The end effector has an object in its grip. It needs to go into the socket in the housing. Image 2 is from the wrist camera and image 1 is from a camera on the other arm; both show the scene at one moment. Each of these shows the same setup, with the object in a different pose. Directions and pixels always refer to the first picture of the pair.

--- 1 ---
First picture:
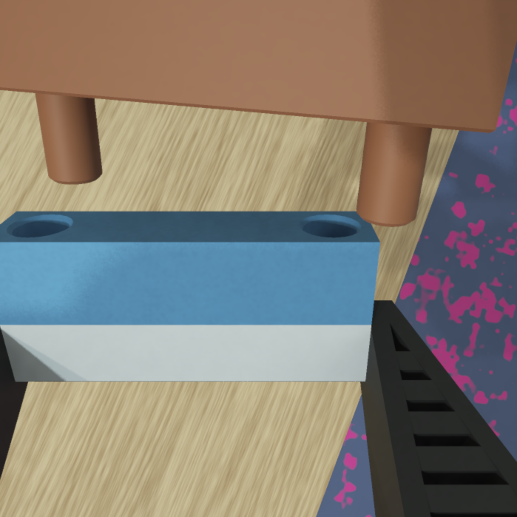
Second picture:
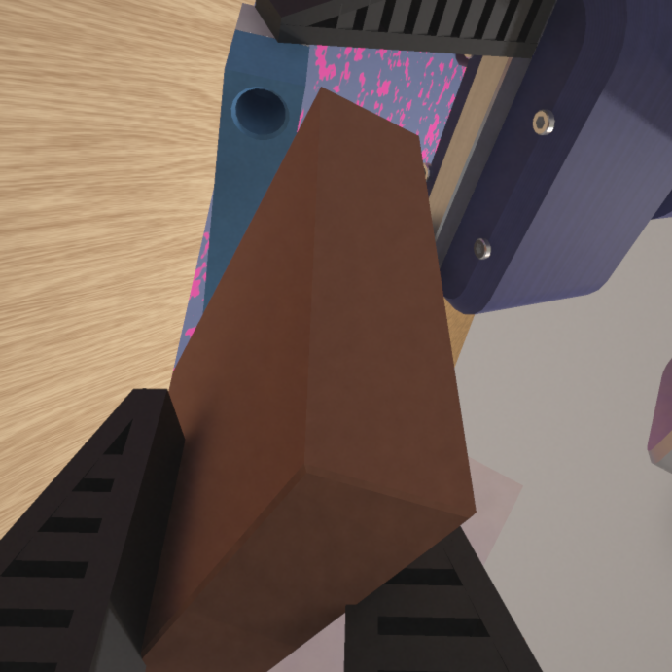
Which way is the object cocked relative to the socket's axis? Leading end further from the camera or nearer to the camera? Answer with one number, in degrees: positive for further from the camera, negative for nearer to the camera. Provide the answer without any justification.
1

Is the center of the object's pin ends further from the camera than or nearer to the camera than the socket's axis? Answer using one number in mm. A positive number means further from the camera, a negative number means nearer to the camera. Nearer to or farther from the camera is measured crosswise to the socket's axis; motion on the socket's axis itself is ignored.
-6.8

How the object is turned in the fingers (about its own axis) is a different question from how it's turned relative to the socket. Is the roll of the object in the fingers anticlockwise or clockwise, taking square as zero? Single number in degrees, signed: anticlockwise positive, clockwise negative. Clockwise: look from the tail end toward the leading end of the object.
-28

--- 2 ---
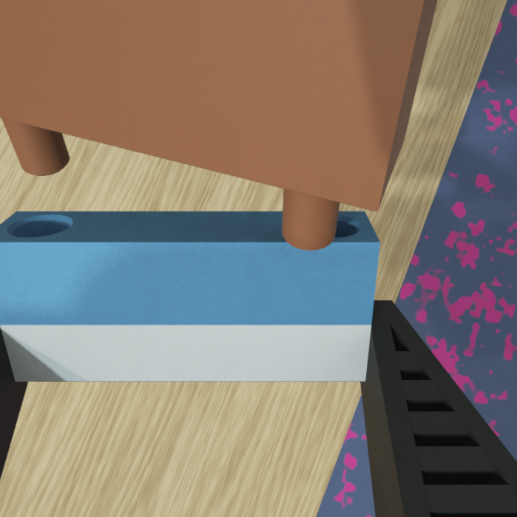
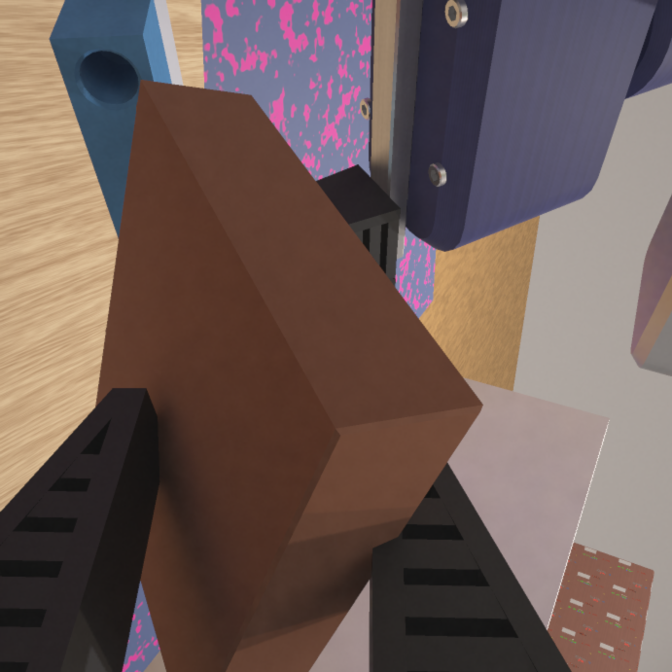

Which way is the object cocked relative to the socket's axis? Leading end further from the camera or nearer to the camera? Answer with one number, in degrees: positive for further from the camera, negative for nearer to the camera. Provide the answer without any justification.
20

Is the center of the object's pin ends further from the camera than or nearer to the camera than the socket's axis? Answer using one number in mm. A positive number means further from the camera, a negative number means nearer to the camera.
1.2

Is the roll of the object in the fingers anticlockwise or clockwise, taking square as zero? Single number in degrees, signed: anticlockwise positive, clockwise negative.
-21

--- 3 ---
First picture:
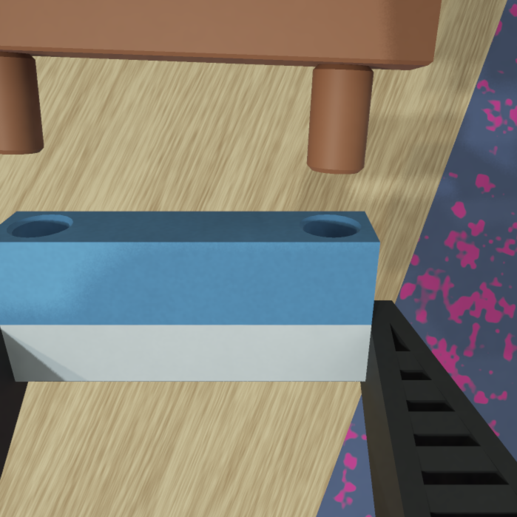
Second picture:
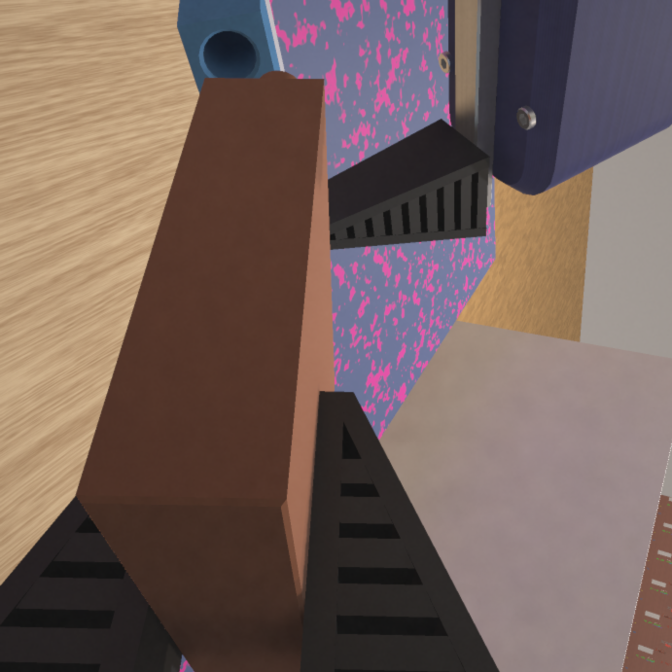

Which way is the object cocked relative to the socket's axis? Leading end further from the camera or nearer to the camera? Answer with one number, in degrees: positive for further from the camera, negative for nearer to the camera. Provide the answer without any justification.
-7

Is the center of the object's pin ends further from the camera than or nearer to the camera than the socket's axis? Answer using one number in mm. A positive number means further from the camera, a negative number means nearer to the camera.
-4.2

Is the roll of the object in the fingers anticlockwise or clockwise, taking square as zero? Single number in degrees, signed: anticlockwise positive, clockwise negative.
0

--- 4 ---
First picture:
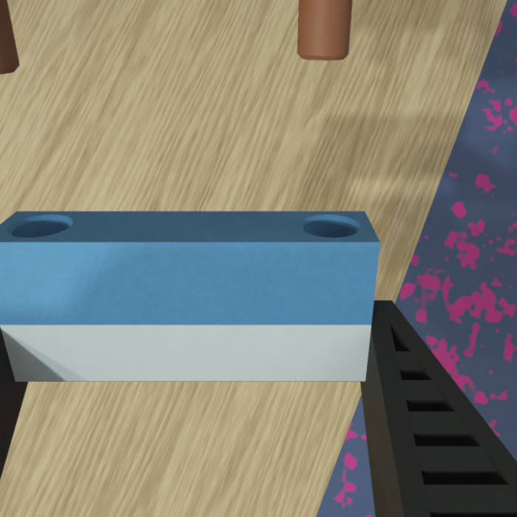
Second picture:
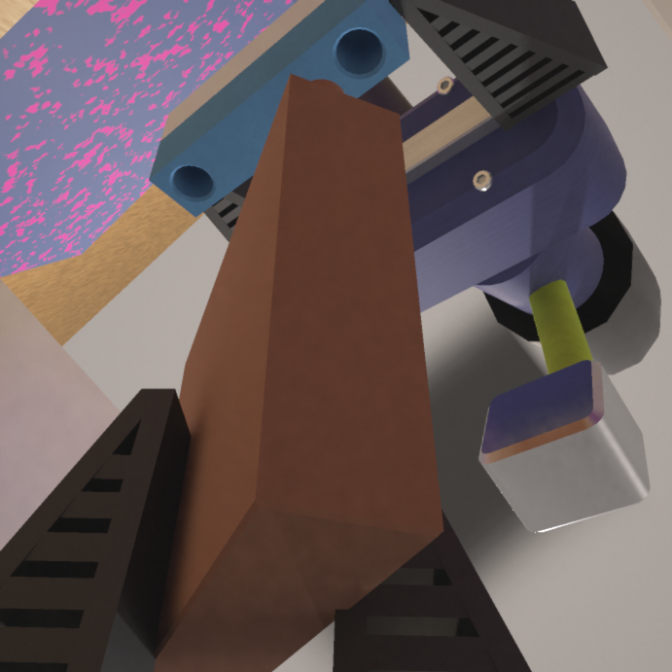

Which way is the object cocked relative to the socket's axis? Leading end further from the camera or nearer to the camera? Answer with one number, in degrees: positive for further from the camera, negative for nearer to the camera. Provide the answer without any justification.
1

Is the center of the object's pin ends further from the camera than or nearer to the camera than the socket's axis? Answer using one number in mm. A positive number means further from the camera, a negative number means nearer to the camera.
-3.2

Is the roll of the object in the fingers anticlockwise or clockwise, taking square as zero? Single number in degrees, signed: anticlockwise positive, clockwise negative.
-23

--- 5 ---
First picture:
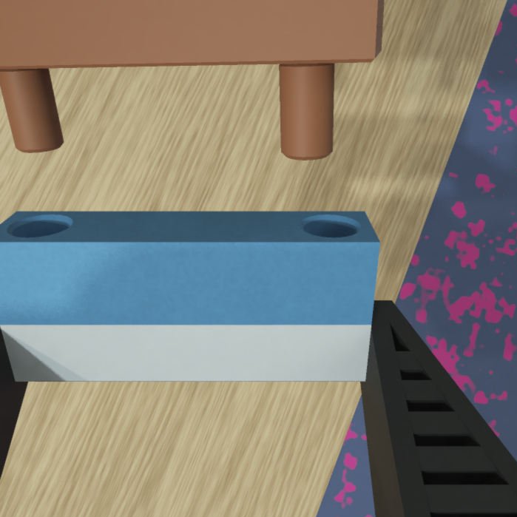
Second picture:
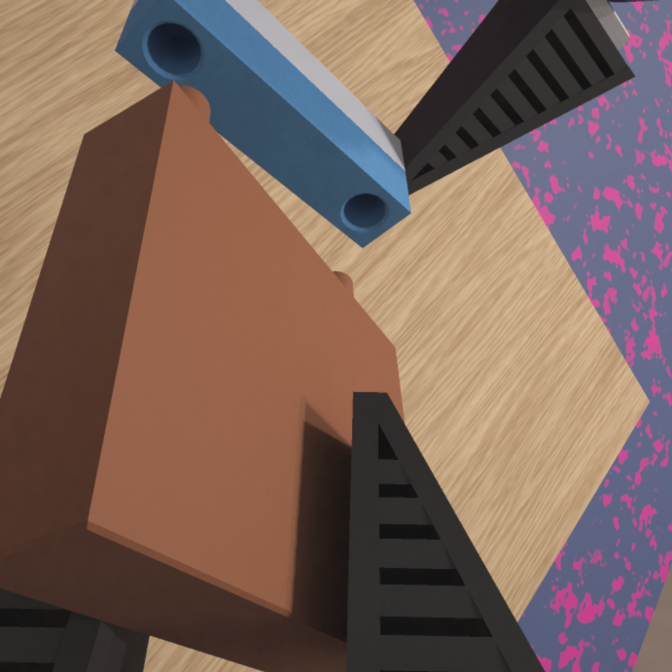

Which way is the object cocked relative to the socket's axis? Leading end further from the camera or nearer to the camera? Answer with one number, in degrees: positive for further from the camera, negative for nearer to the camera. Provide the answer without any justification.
-1

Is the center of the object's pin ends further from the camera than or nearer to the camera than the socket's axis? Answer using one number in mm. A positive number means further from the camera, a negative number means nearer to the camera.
5.9

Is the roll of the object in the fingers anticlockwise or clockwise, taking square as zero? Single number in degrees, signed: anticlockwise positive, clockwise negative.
29

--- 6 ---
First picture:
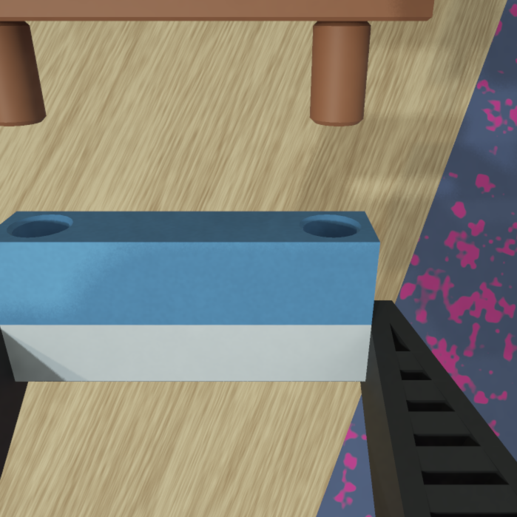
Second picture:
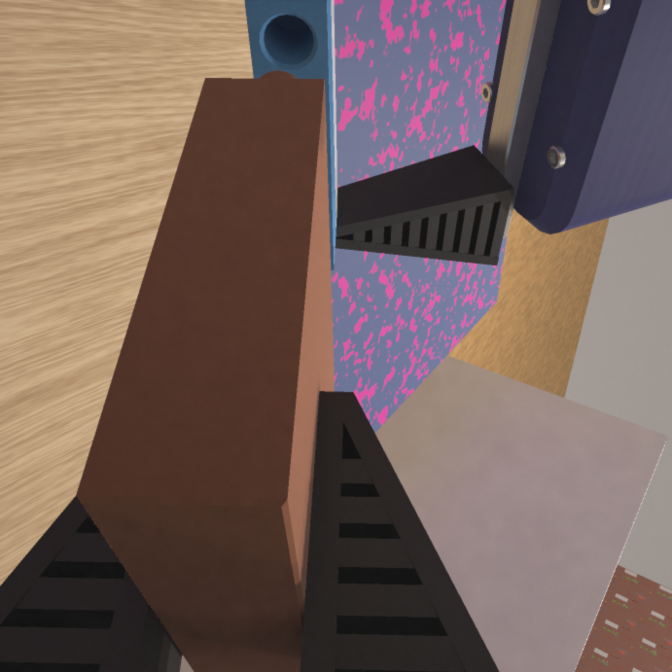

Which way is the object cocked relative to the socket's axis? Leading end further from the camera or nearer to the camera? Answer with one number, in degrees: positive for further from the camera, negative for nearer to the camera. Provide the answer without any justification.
0

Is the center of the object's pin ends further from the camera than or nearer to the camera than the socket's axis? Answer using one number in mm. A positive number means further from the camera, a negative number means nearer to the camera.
0.0

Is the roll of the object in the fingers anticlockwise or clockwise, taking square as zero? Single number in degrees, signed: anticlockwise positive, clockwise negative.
0
